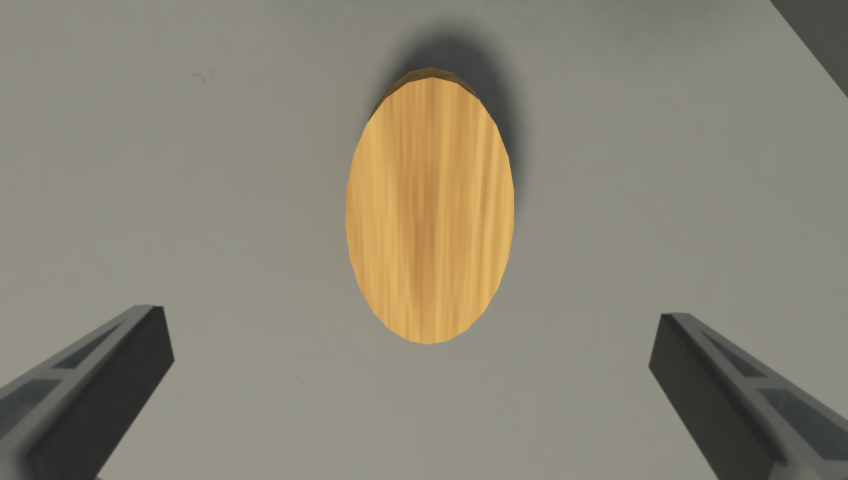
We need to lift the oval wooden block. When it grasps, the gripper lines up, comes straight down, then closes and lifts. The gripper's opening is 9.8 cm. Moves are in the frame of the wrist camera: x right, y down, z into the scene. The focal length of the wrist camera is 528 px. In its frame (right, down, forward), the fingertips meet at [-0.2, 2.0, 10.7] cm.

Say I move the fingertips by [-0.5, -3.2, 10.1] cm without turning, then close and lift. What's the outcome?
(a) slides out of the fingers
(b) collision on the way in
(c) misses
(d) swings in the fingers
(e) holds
e

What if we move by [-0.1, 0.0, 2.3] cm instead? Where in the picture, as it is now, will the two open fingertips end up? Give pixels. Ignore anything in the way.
[212, 316] and [610, 322]

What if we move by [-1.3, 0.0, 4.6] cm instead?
[203, 305] and [541, 310]

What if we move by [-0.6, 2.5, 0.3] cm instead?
[150, 450] and [619, 454]

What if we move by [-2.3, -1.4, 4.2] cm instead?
[161, 257] and [510, 263]

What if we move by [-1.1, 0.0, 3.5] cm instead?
[193, 310] and [558, 315]

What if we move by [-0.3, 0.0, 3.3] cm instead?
[218, 309] and [588, 314]

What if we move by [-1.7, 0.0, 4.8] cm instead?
[191, 304] and [526, 309]
